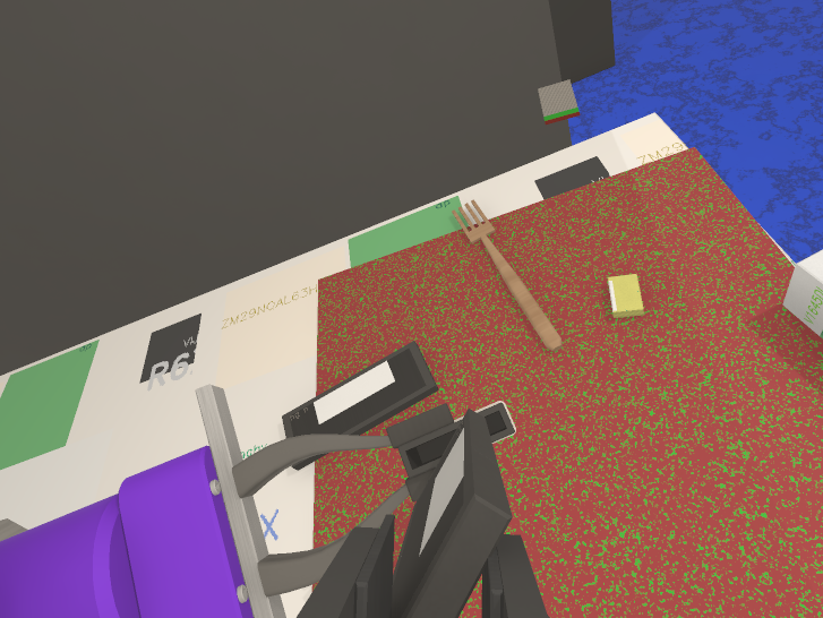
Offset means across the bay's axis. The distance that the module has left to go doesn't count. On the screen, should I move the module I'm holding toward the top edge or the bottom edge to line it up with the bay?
top

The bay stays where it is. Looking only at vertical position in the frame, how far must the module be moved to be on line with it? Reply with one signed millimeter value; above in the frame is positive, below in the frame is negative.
+6.0 mm

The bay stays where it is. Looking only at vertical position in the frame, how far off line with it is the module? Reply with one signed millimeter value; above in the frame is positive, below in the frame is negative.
-6.0 mm

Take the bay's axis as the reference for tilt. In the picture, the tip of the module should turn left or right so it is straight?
right

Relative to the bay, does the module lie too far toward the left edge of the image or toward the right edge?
It lies too far toward the left edge.

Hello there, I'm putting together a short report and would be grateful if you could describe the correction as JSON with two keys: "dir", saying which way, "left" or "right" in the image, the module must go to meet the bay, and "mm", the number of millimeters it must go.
{"dir": "right", "mm": 1.1}

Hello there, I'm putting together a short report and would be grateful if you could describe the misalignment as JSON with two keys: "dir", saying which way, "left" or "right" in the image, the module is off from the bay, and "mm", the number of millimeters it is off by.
{"dir": "left", "mm": 1.1}

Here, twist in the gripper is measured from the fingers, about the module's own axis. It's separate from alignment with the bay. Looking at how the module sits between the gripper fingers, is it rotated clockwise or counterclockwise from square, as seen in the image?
Clockwise

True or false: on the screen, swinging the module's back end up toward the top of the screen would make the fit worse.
False

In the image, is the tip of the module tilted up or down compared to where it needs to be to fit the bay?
up

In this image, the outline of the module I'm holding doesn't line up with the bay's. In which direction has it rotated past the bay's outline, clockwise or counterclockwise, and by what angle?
Counterclockwise, 37°.
